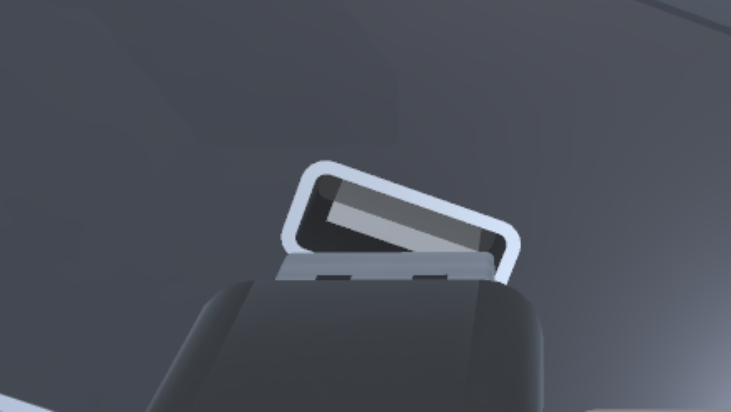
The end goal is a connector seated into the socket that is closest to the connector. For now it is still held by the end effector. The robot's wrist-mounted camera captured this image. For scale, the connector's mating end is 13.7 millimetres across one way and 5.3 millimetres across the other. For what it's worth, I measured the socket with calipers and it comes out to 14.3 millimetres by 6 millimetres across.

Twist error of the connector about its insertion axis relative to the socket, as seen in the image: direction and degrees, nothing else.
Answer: counterclockwise 21°
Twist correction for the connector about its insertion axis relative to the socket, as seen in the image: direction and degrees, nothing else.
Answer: clockwise 21°
